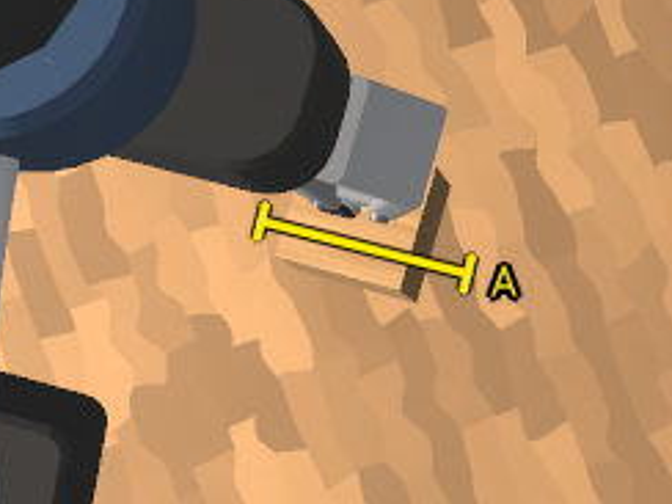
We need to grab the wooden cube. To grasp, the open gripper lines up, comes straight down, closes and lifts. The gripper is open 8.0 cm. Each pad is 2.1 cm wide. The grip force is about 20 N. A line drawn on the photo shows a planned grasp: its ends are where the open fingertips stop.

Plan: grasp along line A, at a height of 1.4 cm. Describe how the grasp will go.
It's held firmly, and lifts cleanly.
